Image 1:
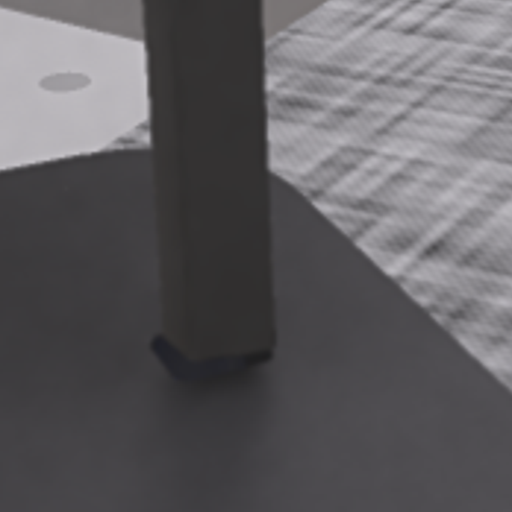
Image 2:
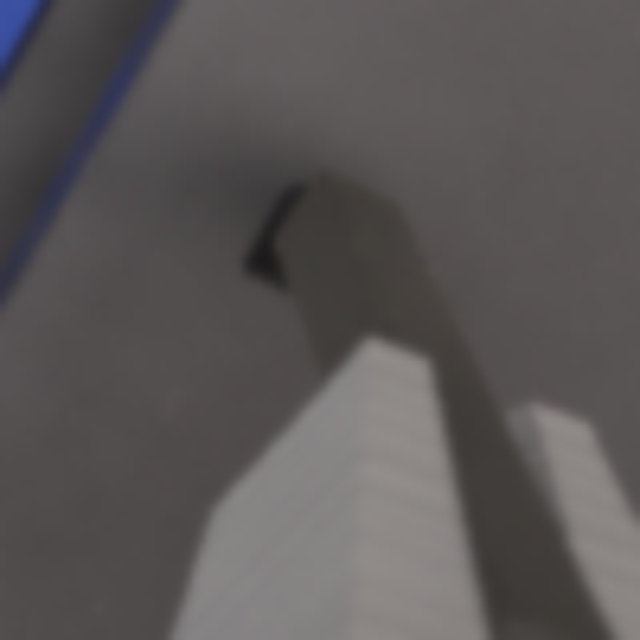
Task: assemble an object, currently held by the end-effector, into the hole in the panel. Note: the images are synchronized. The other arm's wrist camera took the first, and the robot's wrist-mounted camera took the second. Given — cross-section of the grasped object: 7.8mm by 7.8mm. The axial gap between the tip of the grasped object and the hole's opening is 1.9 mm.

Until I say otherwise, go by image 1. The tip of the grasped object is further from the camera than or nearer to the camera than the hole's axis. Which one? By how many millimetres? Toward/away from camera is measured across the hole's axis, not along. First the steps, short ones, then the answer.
Image 1: leading end at [219, 343], hole at [210, 348]
Image 2: leading end at [337, 223], hole at [311, 246]
Let g be the gap along the axis, d the offset away from image 1's camera, and s the offset to the right in image 1
s ≈ 0.8 mm
In image 1 it looks 0.4 mm out along the axis: 0.88 g + 0.48 d = 0.4
In image 2 it looks 2.8 mm across the axis (right is positive): -1.0 d - 0.05 s = 2.8
Solving: g = 2.0 mm, d = -2.8 mm
Answer: 2.8 mm nearer
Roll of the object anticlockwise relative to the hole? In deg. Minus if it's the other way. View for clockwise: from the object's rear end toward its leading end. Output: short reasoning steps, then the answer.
Across its leading end, its midline runs from [175, 349] to [262, 337]
Matched to the hole, that would run from [175, 350] to [262, 337]
So it's rolled about 0°
Answer: 0
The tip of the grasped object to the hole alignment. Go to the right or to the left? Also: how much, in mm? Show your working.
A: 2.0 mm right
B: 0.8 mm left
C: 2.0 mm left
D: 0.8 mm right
Leading end at [219, 343], hole at [210, 348]
Gap along the axis ≈ 1.9 mm
Pushed straight in, it lands at [221, 363]
Its miss has a component of 9.6 px to the right
Scale that way ≈ 11.74 px/mm
Offset = 9.6 / 11.74 = 0.8 mm
Answer: B
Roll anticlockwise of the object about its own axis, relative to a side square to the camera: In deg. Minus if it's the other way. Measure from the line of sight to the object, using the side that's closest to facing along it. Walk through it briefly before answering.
Across its leading end, its midline runs from [175, 349] to [262, 337]
Square to the camera, that would run from [173, 345] to [265, 342]
So it's rolled about 19° anticlockwise
Answer: +19
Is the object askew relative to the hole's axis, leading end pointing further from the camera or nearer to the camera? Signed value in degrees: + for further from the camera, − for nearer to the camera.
-10
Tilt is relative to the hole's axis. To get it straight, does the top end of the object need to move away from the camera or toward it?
Toward
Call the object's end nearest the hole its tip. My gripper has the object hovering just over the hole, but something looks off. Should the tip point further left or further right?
Further right.
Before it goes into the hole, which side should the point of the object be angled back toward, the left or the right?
It should be angled back toward the right.
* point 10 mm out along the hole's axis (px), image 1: [200, 243]
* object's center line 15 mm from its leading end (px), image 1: [210, 169]
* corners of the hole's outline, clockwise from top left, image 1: [143, 338], [239, 316], [277, 359], [180, 383]
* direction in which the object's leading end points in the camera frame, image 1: [-0.01, 0.90, 0.43]
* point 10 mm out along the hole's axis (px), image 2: [351, 285]
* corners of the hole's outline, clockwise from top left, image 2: [290, 180], [384, 219], [332, 310], [238, 271]
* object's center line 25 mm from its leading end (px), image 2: [392, 359]
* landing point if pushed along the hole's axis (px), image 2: [330, 216]
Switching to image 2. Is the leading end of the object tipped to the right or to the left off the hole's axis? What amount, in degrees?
9 degrees right
